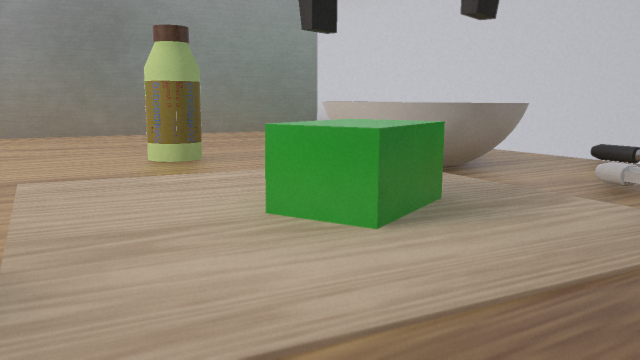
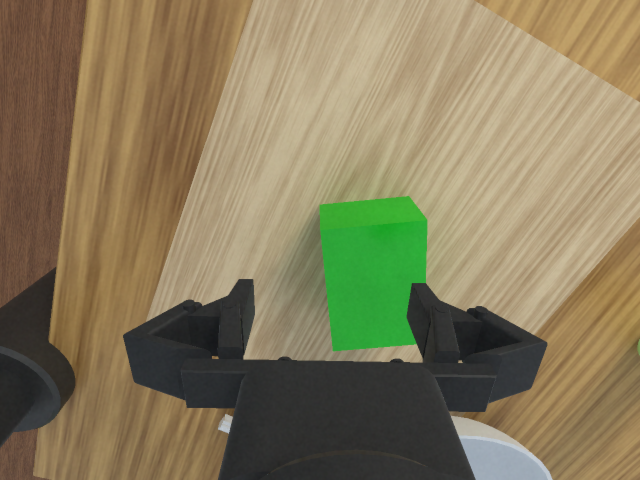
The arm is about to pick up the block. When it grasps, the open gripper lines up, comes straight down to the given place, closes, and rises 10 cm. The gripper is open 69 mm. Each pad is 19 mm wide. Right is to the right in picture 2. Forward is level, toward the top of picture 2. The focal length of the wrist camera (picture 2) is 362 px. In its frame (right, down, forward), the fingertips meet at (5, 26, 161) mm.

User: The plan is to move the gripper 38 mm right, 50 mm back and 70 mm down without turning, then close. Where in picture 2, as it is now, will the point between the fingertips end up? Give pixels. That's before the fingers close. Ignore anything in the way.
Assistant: (382, 302)

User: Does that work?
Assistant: No

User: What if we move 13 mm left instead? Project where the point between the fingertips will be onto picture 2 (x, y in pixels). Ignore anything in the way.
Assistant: (302, 299)

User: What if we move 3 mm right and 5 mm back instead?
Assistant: (337, 308)

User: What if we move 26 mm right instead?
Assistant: (391, 298)

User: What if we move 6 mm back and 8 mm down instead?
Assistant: (331, 300)

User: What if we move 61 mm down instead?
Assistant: (327, 241)

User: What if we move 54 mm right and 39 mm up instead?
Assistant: (489, 360)

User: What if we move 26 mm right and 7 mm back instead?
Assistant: (388, 311)

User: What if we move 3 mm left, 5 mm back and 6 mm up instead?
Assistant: (326, 317)
